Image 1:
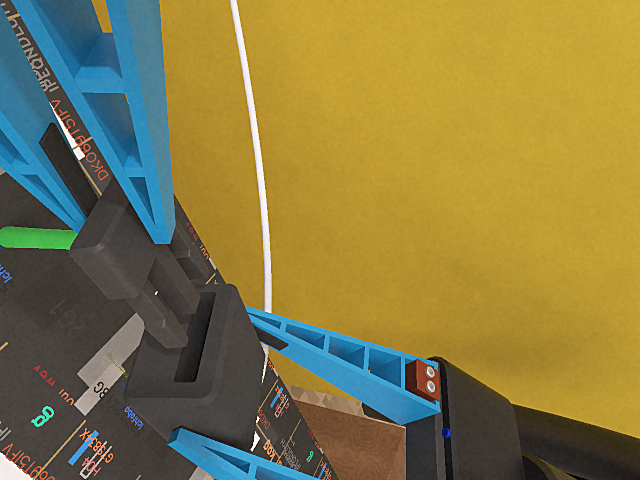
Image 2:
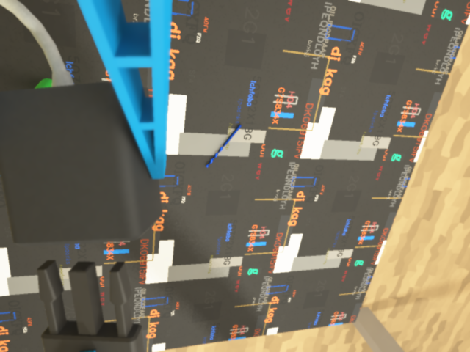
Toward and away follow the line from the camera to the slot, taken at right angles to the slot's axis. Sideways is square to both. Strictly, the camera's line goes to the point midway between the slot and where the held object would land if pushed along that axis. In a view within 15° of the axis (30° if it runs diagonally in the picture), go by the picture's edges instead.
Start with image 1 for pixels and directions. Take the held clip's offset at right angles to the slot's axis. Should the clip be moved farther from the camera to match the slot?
No
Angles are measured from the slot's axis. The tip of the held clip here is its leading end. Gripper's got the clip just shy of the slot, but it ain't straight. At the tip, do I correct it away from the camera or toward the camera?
Away
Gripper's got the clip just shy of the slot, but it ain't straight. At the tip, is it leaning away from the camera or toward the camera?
Toward
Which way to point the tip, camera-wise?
Away from the camera.
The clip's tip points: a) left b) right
b
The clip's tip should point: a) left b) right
a
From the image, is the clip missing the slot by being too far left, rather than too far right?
No
